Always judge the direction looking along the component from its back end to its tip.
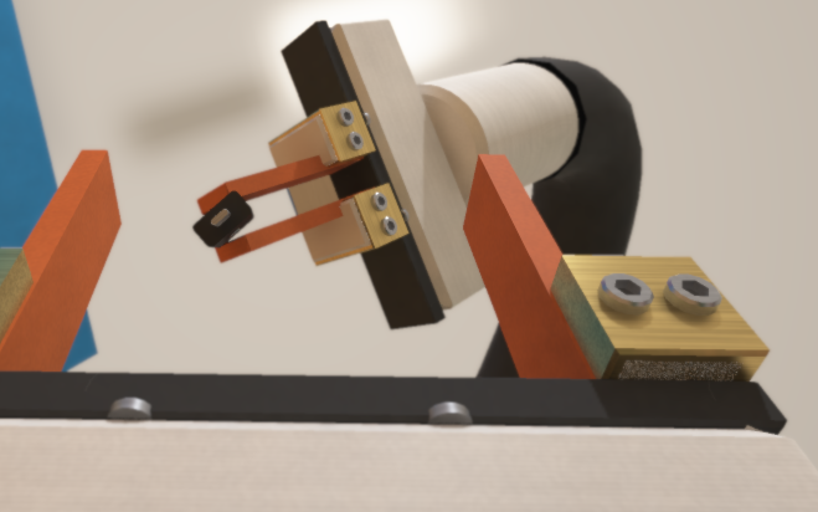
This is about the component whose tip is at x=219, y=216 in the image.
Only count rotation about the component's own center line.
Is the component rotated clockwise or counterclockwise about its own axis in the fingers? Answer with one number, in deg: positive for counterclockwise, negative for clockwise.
-20
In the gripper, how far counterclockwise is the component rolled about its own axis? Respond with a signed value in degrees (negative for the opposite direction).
-20
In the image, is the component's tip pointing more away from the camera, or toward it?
Toward
